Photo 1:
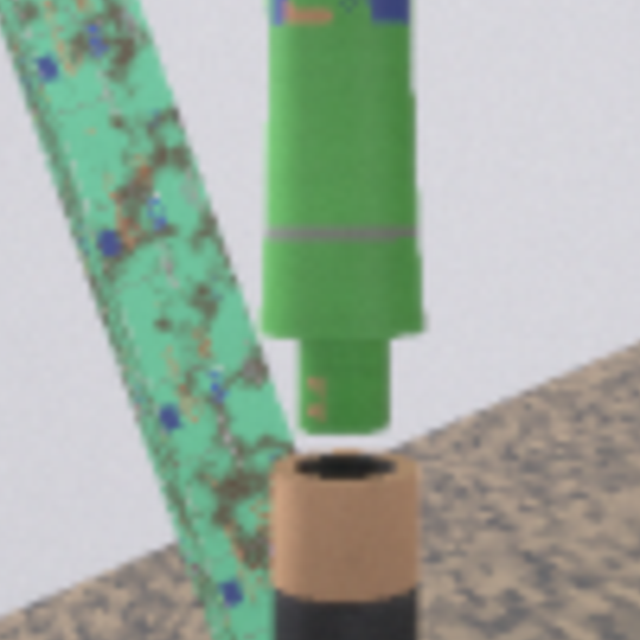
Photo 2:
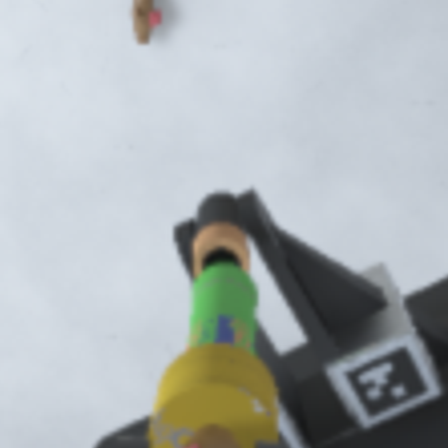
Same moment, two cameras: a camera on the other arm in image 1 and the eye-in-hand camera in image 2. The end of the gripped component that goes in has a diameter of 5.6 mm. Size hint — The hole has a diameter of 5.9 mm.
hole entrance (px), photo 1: (345, 466)
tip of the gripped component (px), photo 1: (343, 428)
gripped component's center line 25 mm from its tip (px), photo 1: (340, 12)
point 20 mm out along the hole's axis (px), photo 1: (344, 137)
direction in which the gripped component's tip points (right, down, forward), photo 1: [0.01, 1.00, -0.07]
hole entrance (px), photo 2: (221, 265)
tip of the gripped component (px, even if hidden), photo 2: (226, 282)
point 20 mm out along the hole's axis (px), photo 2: (221, 322)
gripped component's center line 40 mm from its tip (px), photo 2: (216, 406)
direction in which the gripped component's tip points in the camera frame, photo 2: [0.03, -0.15, 0.99]
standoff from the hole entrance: 2.7 mm
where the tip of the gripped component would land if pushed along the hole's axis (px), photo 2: (225, 275)
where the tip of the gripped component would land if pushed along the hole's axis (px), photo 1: (343, 474)
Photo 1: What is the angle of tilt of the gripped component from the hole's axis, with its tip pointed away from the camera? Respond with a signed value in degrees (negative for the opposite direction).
-4
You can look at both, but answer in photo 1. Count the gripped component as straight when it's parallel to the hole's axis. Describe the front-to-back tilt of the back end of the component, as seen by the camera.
Leaning away from the camera
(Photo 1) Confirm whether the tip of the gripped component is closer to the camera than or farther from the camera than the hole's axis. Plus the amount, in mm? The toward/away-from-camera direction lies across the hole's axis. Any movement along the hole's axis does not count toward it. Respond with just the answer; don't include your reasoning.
closer, 1.8 mm
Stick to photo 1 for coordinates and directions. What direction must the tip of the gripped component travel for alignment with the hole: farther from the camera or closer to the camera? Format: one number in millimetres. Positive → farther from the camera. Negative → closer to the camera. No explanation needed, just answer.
1.8
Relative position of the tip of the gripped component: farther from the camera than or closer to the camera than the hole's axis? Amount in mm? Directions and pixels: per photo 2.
farther, 1.7 mm
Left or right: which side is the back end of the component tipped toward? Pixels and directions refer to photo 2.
Left
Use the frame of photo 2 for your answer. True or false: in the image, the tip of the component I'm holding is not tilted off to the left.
True
